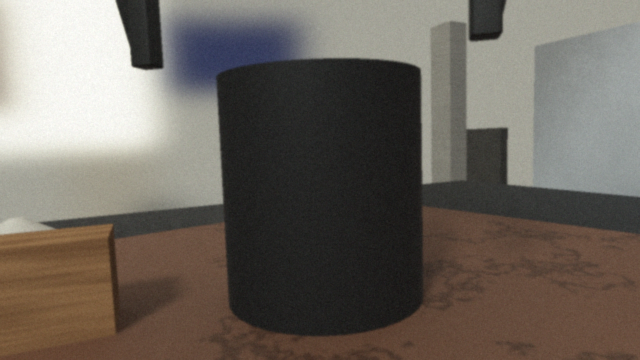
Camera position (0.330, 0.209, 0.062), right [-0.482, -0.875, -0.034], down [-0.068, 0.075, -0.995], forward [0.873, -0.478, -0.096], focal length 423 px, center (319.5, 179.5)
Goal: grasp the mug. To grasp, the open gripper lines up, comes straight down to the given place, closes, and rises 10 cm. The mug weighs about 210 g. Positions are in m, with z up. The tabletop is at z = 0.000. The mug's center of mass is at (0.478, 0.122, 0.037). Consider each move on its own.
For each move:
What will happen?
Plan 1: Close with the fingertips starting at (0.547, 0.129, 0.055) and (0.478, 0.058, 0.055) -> It's held firmly, and lifts cleanly.
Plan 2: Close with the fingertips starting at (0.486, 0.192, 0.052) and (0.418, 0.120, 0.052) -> It slips out as the fingers close.
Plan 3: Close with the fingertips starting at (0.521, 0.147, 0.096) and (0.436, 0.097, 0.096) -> The fingers miss it, and close on air.
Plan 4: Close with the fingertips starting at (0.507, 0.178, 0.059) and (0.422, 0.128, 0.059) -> It slips out as the fingers close.
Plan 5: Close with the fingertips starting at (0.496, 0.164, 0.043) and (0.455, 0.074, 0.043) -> It's held firmly, and lifts cleanly.
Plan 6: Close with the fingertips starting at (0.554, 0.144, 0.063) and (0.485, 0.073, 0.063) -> It's held firmly, and lifts cleanly.
